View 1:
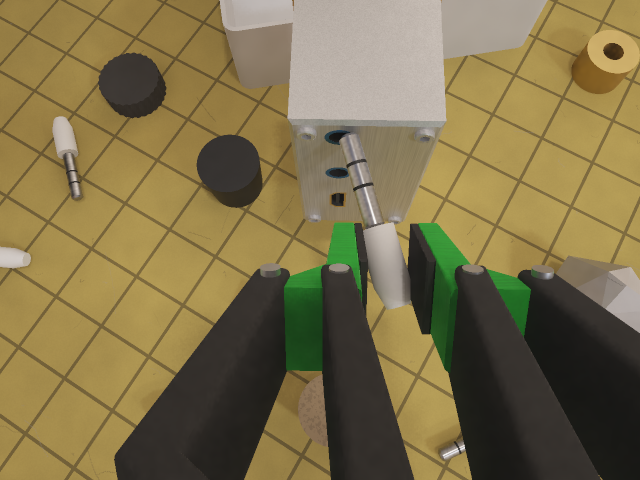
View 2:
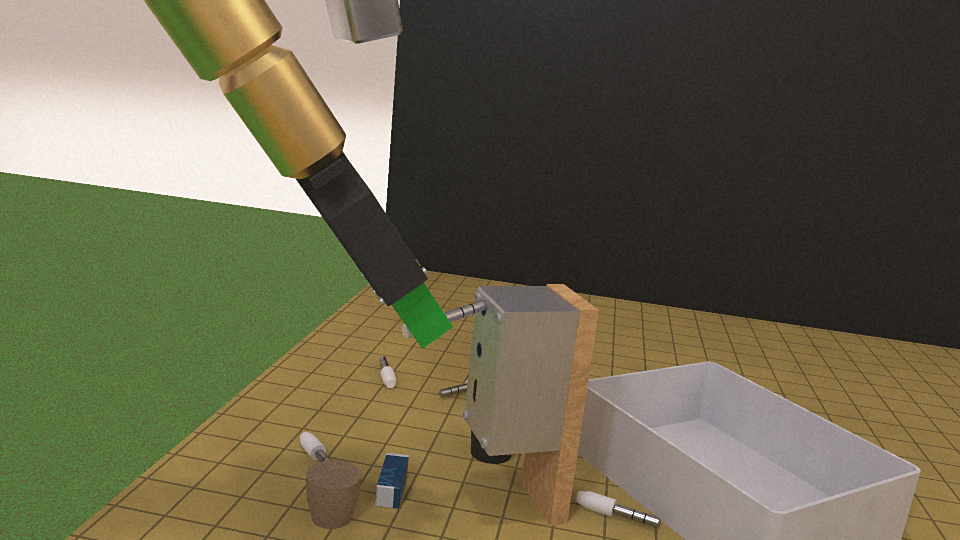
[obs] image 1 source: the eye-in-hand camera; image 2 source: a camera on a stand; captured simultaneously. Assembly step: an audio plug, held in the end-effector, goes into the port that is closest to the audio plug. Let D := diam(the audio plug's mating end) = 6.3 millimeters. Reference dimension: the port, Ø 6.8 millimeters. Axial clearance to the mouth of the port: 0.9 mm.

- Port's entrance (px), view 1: (339, 137)
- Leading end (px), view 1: (347, 135)
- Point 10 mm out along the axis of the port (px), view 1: (339, 166)
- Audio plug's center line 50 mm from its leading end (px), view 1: (394, 292)
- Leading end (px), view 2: (484, 304)
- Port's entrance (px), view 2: (483, 308)
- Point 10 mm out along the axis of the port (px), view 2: (467, 308)
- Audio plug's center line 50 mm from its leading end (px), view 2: (411, 329)
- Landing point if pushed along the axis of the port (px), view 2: (485, 304)
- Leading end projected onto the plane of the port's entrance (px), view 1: (348, 132)
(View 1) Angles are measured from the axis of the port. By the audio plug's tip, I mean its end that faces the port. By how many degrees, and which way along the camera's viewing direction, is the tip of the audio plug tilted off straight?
11° toward the camera
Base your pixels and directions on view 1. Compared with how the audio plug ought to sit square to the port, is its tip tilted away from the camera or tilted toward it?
Toward it
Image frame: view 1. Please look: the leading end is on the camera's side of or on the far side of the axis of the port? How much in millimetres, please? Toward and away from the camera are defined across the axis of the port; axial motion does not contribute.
Camera's side, 3.1 mm
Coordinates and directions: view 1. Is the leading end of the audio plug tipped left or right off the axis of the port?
Left
